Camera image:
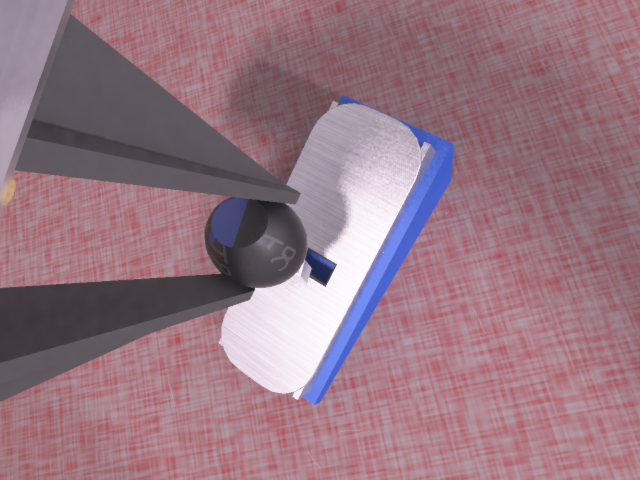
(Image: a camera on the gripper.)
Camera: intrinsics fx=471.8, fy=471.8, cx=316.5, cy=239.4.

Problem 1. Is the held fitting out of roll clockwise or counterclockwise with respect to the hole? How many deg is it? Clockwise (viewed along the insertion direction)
18° counterclockwise

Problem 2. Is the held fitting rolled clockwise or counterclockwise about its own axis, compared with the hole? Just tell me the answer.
counterclockwise

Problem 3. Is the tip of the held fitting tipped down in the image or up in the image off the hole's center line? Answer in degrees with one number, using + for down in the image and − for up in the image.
18

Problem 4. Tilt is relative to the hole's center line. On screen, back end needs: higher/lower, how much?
Lower, 18°

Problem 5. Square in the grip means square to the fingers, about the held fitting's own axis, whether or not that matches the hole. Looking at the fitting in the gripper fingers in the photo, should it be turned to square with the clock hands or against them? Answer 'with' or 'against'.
with

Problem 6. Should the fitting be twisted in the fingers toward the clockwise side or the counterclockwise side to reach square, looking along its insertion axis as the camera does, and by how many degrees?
the clockwise side, 19 degrees

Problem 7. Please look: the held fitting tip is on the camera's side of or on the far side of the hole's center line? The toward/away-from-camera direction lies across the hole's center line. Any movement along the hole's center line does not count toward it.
far side

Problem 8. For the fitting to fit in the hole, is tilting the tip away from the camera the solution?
No

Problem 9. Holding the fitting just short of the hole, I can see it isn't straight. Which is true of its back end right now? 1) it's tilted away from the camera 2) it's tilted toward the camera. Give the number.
2
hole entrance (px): (307, 261)
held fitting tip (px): (285, 271)
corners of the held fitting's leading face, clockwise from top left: (265, 259), (310, 269), (306, 283), (261, 273)
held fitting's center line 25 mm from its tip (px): (269, 253)
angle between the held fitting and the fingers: 22°
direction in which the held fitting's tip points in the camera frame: [0.19, 0.33, 0.92]
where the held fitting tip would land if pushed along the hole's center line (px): (302, 269)
